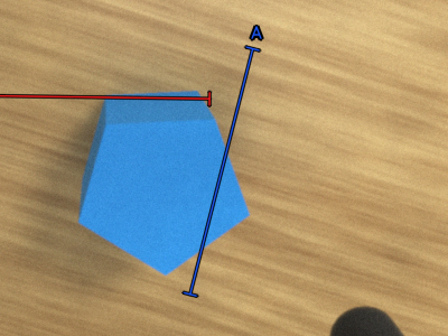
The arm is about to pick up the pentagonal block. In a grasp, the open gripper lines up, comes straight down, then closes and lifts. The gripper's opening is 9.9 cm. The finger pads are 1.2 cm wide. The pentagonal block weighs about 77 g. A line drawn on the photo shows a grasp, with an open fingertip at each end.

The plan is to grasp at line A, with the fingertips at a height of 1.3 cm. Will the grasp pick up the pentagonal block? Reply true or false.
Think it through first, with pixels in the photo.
Open fingertips: [190, 294] and [252, 48]
Way in: clear.
The fingers overlap it by 2.7 cm from their tips.
They meet a corner or a slope.
That's too steep for friction to hold.
Answer: false
